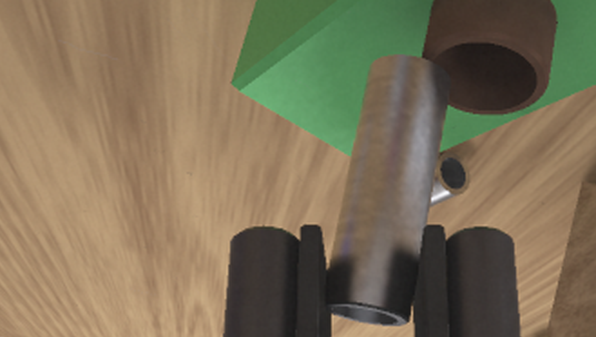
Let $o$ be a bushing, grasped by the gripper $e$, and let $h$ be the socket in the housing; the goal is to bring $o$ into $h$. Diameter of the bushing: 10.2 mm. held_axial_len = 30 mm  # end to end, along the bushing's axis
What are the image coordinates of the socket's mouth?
(482, 78)
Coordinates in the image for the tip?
(409, 78)
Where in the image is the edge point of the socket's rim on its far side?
(474, 109)
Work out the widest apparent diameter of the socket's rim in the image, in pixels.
107
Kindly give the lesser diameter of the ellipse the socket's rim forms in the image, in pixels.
68
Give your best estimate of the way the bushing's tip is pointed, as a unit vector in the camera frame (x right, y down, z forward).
[0.18, -0.96, 0.21]
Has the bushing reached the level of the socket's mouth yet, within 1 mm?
yes
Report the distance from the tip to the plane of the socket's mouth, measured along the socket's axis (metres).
0.0008
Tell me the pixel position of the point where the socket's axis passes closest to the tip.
(482, 84)
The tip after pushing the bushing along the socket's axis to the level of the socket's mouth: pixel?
(410, 73)
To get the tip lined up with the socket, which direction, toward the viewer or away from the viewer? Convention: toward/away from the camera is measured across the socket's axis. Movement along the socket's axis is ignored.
toward
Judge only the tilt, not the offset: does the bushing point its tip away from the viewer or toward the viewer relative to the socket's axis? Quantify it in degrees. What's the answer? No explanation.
7.1° toward
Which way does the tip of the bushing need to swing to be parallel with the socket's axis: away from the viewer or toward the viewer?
away
